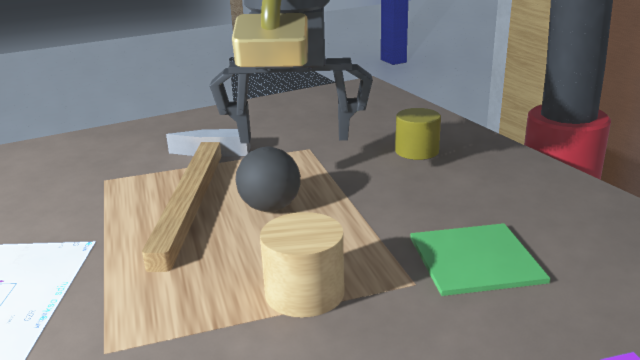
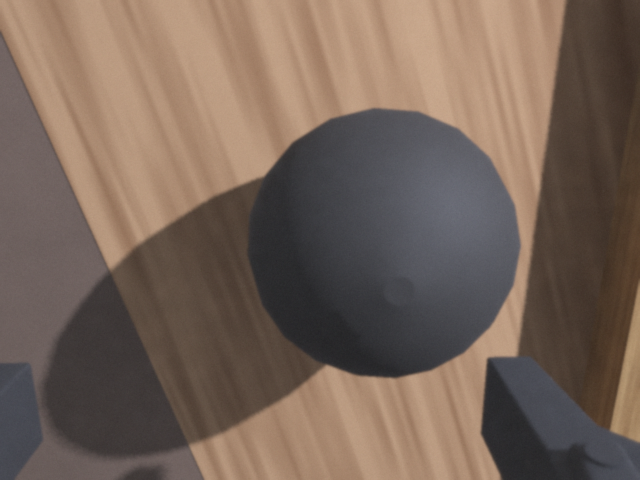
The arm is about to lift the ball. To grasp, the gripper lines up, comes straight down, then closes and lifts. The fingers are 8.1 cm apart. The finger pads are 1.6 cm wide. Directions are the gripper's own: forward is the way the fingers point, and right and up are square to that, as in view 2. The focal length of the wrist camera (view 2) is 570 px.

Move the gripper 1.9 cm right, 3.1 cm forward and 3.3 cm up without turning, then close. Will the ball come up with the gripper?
Yes.
